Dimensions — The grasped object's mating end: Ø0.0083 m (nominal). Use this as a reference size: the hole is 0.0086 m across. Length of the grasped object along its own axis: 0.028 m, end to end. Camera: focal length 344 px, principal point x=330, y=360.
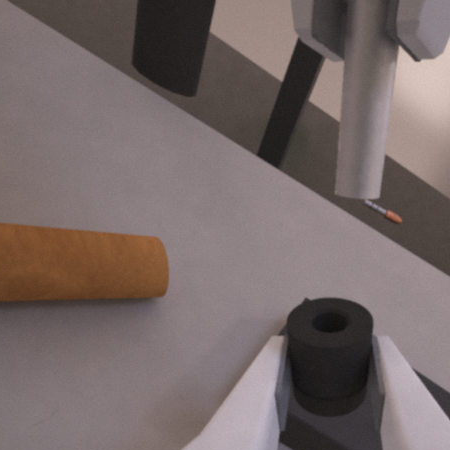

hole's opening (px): x=329, y=320
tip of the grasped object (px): x=357, y=195
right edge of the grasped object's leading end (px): x=379, y=196
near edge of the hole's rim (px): x=329, y=330
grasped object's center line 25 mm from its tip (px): x=375, y=9
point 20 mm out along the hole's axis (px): x=329, y=236
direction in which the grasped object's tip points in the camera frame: [-0.07, 0.83, 0.55]
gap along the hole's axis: 27.2 mm
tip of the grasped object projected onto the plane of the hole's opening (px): x=351, y=316
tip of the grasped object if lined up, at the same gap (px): x=329, y=197

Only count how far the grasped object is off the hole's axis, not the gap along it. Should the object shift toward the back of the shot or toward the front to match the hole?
Toward the front

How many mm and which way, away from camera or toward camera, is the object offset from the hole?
1.7 mm away from the camera.

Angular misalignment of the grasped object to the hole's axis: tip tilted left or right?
left

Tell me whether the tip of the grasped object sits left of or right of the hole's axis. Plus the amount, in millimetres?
right, 5.0 mm

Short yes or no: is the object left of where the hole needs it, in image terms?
No

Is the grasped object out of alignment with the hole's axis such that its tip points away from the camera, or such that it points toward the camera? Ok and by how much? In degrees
toward, 8 degrees

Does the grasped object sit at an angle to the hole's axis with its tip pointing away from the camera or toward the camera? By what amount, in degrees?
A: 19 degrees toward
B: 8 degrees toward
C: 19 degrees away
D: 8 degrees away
B
